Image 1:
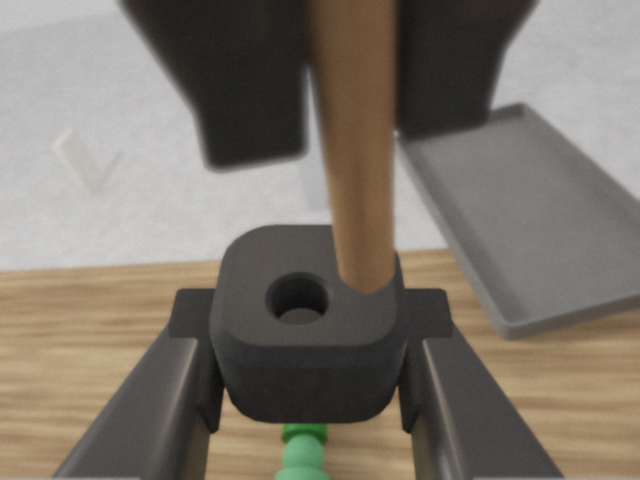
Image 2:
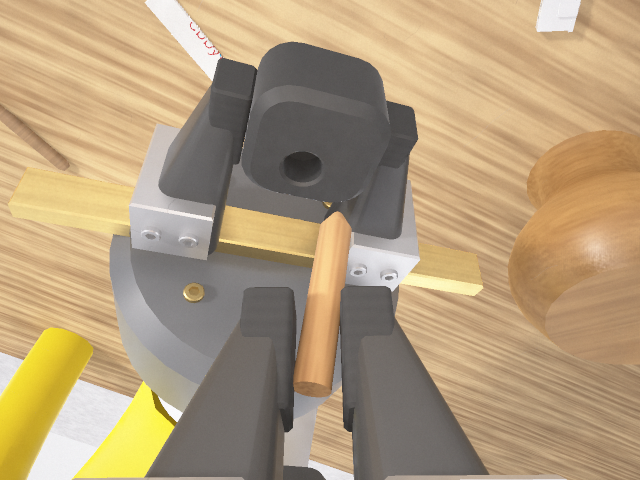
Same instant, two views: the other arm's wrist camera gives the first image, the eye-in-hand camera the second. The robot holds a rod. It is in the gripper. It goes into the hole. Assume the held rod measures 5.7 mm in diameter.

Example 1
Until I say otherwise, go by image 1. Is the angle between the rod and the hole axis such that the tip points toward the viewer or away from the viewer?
away
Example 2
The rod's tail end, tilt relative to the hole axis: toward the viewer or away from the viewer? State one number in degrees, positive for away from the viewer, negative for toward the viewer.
-5
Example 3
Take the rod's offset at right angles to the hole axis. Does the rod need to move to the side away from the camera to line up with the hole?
Yes
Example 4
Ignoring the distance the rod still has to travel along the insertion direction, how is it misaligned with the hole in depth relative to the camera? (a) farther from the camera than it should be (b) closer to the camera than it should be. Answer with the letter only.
b
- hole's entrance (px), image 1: (299, 297)
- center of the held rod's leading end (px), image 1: (368, 287)
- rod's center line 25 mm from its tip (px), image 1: (351, 73)
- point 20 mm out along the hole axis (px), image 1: (292, 161)
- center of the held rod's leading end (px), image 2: (337, 215)
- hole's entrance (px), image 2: (302, 169)
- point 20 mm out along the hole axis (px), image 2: (299, 255)
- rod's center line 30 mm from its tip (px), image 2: (314, 370)
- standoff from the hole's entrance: 6.2 mm
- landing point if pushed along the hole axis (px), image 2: (336, 191)
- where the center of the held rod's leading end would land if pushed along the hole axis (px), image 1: (364, 321)
